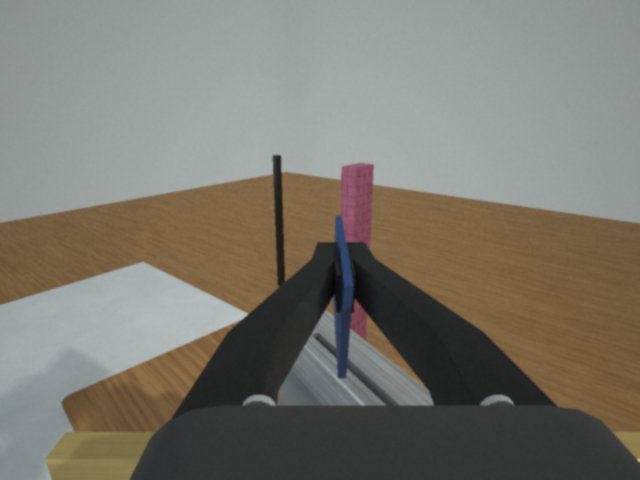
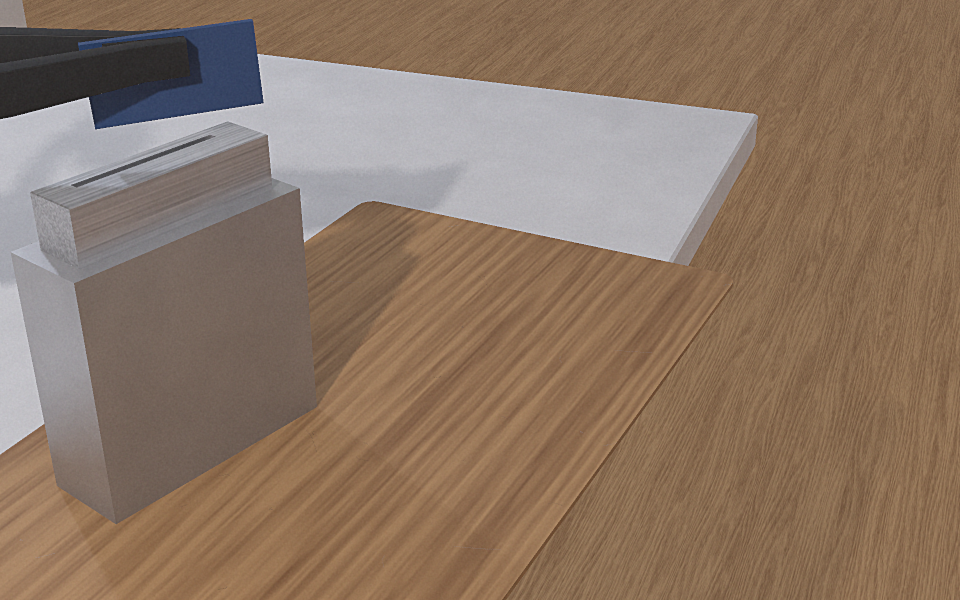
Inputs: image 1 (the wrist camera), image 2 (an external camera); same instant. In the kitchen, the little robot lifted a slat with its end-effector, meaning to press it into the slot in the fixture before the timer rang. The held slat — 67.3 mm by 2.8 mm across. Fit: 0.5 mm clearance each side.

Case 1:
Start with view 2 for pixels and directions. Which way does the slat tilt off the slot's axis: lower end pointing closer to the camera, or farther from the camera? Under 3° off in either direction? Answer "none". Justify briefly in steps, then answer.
If it were straight, the slat would be seen about 70° from end-on
It's seen about 68° from end-on
Its back end leans 70 - 68 = 2° closer to the camera, so its lower end points farther from the camera
Final answer: none
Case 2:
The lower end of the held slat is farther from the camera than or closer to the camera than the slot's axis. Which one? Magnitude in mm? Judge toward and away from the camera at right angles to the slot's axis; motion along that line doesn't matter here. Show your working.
View 2: lower end at [180, 115], slot at [146, 159]
View 1: lower end at [337, 321], slot at [360, 375]
Let g be the gap along the axis, d the offset away from view 2's camera, and s the offset to the right in view 2
s ≈ 15.5 mm
In view 2 it looks 16.3 mm out along the axis: 0.93 g + 0.36 d - 0.01 s = 16.3
In view 1 it looks -10.2 mm across the axis (right is positive): -1.0 d - 0.06 s = -10.2
Solving: g = 14.1 mm, d = 9.3 mm
Final answer: Farther, 9.3 mm
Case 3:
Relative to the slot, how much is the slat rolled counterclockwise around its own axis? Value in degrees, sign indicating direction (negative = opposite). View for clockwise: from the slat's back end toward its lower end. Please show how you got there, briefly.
Across its lower end, its midline runs from [95, 128] to [262, 102]
Matched to the slot, that would run from [112, 143] to [243, 89]
So it's rolled about 32° clockwise
Final answer: -32
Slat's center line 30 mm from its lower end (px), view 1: [342, 254]
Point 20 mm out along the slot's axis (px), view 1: [362, 330]
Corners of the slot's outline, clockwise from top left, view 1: [310, 334], [318, 332], [431, 433], [422, 439]
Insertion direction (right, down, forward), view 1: [0.00, 0.94, 0.33]
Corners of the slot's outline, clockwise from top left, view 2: [70, 185], [209, 134], [216, 136], [76, 187]
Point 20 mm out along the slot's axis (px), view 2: [139, 112]
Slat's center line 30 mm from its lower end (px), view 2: [168, 43]
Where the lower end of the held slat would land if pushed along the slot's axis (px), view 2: [184, 147]
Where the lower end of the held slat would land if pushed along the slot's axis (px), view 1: [337, 350]
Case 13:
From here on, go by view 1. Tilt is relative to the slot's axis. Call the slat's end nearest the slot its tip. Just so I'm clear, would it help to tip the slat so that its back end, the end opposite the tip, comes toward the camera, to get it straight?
No
